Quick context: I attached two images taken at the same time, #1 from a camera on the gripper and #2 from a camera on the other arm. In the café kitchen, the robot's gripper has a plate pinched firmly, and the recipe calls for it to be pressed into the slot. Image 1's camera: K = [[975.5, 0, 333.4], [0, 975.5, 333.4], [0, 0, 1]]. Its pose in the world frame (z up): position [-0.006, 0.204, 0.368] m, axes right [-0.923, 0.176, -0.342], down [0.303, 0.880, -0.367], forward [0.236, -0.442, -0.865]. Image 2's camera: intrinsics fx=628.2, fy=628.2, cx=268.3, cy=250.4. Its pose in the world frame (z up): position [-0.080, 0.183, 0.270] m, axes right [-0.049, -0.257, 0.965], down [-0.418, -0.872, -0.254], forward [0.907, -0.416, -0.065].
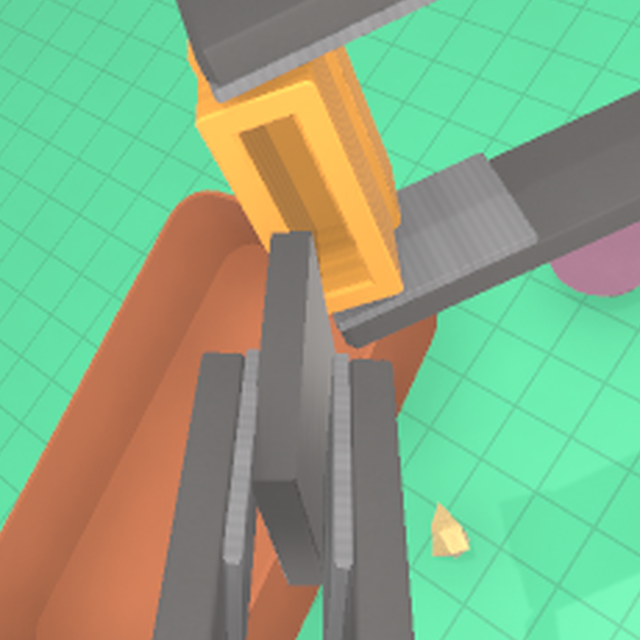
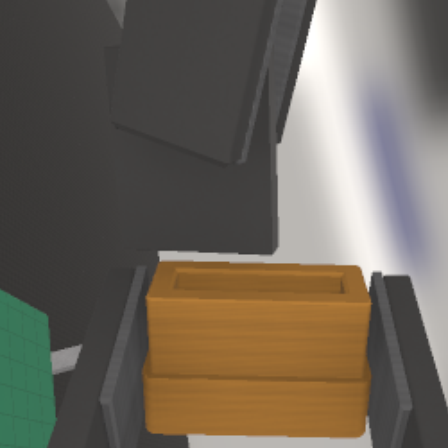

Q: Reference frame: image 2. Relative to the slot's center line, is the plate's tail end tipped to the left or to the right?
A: Left
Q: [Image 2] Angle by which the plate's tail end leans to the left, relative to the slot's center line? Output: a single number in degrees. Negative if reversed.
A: +3
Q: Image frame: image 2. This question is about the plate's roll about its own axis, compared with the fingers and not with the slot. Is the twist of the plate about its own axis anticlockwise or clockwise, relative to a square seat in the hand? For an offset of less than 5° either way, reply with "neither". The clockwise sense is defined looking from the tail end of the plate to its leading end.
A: Anticlockwise
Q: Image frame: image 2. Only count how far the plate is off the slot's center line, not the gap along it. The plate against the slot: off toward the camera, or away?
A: away
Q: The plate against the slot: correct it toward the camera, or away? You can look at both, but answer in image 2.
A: toward the camera
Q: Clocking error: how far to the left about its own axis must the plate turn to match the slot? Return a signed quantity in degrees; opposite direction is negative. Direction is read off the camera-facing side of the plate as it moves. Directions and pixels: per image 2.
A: -13
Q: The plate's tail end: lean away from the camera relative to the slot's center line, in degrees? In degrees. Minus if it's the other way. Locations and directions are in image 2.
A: +8
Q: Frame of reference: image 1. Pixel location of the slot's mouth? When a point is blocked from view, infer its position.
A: x=309, y=215
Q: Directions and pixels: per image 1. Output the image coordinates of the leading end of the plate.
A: x=306, y=300
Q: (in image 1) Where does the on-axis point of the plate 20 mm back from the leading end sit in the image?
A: x=299, y=418
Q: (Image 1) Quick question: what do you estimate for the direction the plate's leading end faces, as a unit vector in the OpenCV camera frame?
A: [0.03, -0.80, 0.60]
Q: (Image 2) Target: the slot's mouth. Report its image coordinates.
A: x=259, y=280
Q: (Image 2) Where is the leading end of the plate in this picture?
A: x=200, y=248
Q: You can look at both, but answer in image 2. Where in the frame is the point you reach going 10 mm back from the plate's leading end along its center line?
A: x=197, y=197
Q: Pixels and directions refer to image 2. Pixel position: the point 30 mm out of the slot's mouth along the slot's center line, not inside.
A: x=263, y=121
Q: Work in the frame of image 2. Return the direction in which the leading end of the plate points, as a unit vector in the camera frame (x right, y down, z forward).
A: [0.02, 0.95, 0.30]
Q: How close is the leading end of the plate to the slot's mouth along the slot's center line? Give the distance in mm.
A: 4.1 mm
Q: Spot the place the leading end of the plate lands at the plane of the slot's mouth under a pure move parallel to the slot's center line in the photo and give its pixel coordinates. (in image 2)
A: x=200, y=267
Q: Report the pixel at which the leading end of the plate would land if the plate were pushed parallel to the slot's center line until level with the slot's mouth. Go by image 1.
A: x=305, y=280
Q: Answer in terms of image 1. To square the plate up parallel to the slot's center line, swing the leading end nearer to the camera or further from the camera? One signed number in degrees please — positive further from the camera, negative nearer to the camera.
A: +5
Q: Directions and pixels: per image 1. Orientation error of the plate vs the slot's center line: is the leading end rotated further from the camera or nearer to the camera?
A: Nearer
